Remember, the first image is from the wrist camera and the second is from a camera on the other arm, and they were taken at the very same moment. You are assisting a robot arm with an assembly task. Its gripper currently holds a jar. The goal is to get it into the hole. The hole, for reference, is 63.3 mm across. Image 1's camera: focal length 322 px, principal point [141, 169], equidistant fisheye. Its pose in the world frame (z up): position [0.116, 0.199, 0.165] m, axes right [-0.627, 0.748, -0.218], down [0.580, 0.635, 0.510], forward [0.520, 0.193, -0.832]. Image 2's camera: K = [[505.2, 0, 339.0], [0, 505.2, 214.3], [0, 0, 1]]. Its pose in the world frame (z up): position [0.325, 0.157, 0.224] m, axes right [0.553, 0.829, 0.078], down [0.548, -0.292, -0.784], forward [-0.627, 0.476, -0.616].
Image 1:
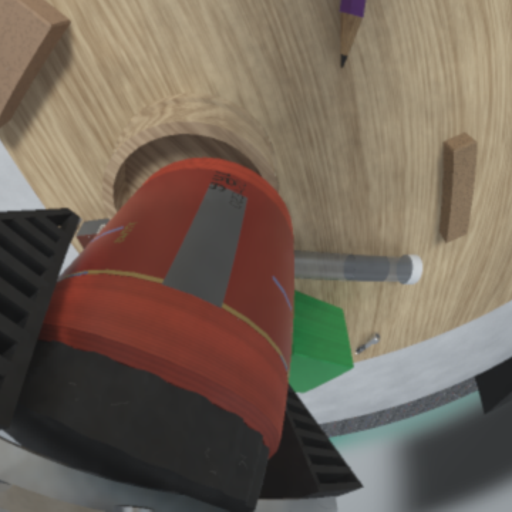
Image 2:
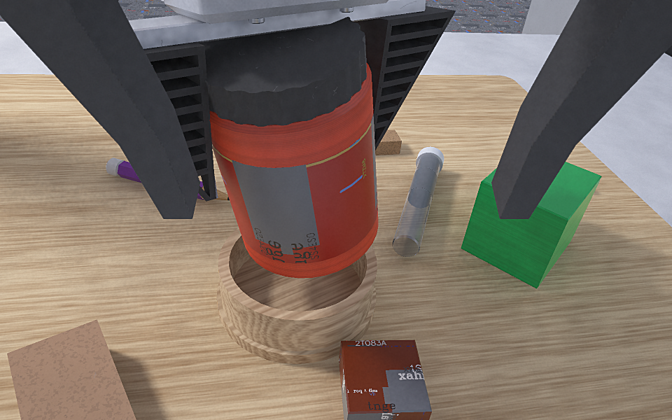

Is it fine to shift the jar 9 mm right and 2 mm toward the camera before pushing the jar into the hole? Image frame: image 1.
Not yet. That move goes the wrong way. Swing the jar's tail end 9 degrees right and 7 degrees away from the camera, pivoting on its leading end. Move the jar 9 mm left and 2 mm toward the camera. Then push it straight in.
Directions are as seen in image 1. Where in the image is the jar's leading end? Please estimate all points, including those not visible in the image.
[209, 234]
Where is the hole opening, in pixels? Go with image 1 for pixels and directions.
[188, 206]
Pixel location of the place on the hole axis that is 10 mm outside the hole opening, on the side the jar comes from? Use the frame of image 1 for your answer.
[186, 222]
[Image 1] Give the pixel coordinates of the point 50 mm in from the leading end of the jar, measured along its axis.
[167, 338]
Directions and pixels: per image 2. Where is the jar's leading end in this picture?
[311, 226]
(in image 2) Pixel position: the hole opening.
[298, 258]
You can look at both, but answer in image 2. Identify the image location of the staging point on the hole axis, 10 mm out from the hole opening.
[299, 242]
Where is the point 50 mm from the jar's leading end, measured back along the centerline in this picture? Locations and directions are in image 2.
[294, 139]
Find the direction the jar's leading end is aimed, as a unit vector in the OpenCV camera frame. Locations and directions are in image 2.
[0.09, 0.70, 0.71]
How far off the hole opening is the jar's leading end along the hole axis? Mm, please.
12 mm
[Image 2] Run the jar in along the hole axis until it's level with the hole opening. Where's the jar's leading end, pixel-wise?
[309, 247]
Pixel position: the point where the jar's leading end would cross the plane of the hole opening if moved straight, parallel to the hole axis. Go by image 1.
[211, 213]
